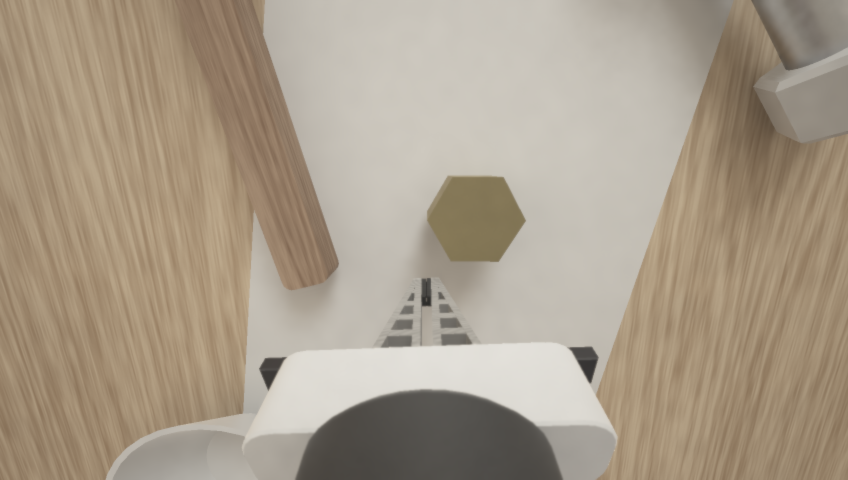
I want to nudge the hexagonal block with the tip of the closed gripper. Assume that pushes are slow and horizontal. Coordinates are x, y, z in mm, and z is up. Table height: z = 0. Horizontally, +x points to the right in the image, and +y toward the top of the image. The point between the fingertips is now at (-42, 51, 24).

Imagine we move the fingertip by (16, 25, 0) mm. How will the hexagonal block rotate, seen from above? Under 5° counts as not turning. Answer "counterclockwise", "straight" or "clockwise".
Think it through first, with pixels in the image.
The push goes from (426, 283) to (458, 238).
In the image, it goes mostly up.
The center of mass is at (471, 215).
The push's line passes through the center of mass.
Pushing up, through the center of mass, slides it with almost no turn.
Answer: straight

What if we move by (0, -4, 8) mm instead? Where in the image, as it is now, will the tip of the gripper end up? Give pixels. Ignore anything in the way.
(426, 296)

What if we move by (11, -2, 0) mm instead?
(447, 286)

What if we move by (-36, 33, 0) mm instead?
(356, 222)

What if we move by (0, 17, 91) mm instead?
(424, 354)
